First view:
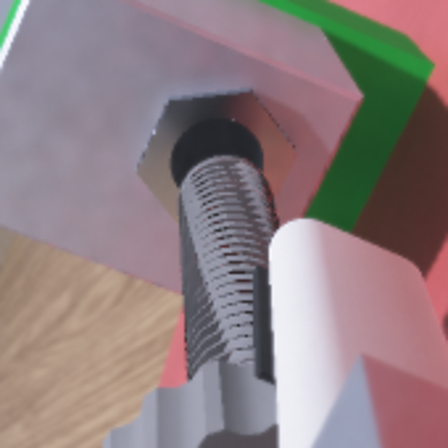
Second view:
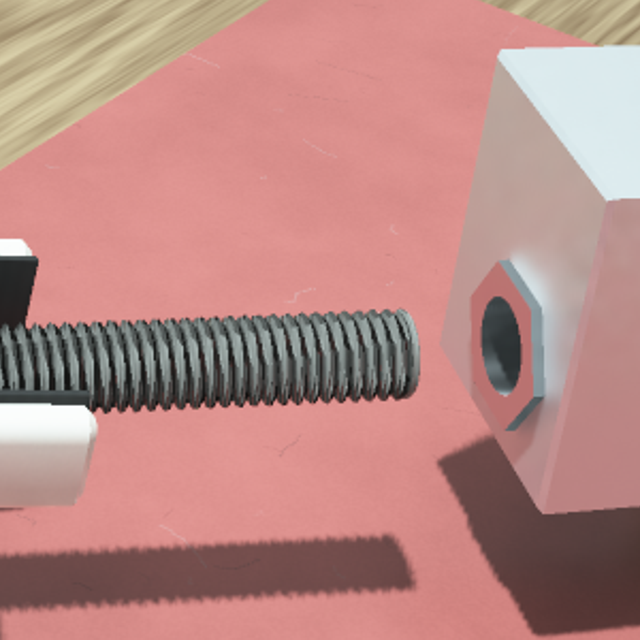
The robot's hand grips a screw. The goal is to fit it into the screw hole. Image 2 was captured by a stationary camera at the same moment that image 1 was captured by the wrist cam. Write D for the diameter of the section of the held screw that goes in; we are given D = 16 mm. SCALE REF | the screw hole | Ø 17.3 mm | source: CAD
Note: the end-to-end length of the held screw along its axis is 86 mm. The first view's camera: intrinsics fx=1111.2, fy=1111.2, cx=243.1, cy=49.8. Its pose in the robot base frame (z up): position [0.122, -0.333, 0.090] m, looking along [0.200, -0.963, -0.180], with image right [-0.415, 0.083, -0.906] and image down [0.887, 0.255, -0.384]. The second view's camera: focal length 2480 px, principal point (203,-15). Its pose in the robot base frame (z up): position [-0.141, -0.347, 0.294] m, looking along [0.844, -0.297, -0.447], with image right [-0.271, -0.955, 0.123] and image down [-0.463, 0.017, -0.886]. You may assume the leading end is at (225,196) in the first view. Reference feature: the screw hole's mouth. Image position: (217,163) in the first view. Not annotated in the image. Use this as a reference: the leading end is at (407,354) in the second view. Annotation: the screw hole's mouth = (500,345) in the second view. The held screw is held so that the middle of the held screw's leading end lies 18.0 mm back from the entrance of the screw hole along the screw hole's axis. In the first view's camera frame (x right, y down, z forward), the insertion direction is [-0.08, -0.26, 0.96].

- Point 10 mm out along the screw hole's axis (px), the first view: (220,183)
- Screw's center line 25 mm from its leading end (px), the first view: (235,271)
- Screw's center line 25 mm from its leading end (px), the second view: (267,360)
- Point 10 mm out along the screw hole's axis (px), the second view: (448,349)
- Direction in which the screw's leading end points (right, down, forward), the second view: [0.97, -0.01, 0.24]
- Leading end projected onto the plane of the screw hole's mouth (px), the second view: (502,347)
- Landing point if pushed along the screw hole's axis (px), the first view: (218,159)
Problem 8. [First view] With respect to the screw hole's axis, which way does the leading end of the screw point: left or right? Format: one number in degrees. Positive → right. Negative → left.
1
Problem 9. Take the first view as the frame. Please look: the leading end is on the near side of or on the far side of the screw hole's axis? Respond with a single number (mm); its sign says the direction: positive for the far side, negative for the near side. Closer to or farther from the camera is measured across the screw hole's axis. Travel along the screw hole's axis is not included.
-1
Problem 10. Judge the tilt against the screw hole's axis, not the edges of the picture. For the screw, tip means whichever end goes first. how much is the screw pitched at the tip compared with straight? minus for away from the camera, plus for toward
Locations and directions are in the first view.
+3°
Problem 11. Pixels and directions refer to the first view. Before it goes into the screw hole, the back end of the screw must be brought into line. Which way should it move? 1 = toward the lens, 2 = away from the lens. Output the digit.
1
